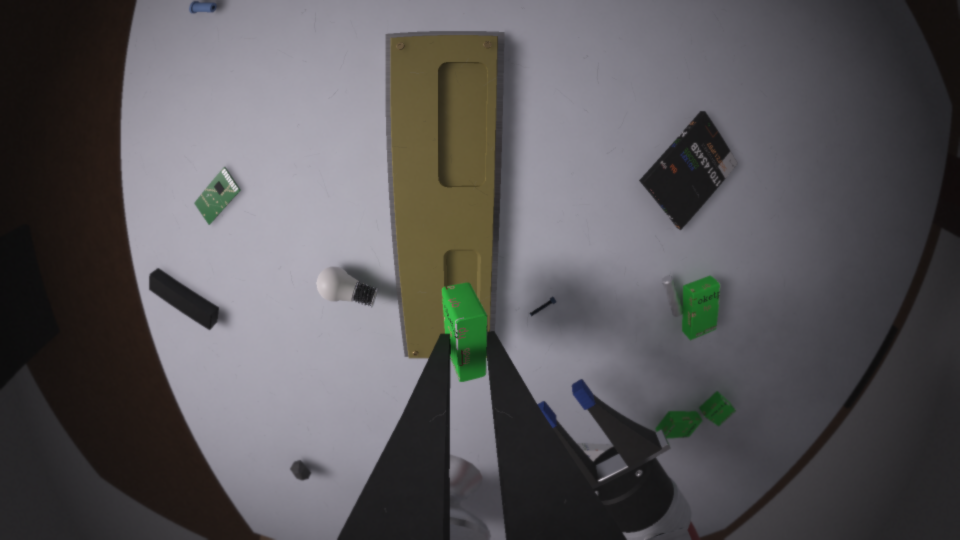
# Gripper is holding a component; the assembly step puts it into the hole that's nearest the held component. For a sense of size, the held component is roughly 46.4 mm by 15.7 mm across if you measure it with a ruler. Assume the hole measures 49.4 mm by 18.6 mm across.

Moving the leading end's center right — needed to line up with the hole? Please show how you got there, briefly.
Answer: Leading end at (457, 317), hole at (462, 289)
Gap along the axis ≈ 27.3 mm
Pushed straight in, it lands at (457, 293)
Its miss has a component of 4.6 px left
Scale that way ≈ 1.61 px/mm
Offset = 4.6 / 1.61 = 2.9 mm
So: Yes

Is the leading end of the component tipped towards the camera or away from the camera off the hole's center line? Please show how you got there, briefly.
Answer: Leading end at (457, 317)
20 mm back along its center line: (468, 341)
If it were straight, that would be at (457, 338)
The difference has a component of 4.5 px away from the camera
At about 1.57 px/mm, that's 4.5 / 1.57 = 2.9 mm
Its back end leans asin(2.9 / 20) = 8° that way, so its leading end points towards the camera
So: Towards

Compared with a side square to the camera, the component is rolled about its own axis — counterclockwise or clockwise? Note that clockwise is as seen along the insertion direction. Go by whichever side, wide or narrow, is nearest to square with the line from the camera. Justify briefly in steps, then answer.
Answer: Across its leading end, its midline runs from (444, 320) to (469, 314)
Square to the camera, that would run from (445, 322) to (469, 312)
So it's rolled about 15° clockwise
So: Clockwise

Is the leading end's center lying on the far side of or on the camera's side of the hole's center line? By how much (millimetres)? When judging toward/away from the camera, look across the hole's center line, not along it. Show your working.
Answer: Leading end at (457, 317), hole at (462, 289)
Gap along the axis ≈ 27.3 mm
Pushed straight in, it lands at (457, 293)
Its miss has a component of 4.4 px away from the camera
Scale that way ≈ 1.41 px/mm
Offset = 4.4 / 1.41 = 3.1 mm
So: Far side, 3.1 mm

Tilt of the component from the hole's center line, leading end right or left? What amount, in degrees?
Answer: Left, 16°

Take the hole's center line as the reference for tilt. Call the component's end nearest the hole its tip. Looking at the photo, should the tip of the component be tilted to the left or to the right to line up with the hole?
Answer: To the right.

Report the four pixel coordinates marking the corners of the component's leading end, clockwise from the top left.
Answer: (442, 287), (469, 282), (470, 342), (447, 348)

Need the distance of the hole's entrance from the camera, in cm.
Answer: 21.7 cm

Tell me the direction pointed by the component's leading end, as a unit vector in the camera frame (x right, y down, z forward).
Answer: [-0.32, -0.53, 0.78]

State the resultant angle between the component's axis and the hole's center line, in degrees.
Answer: 18°
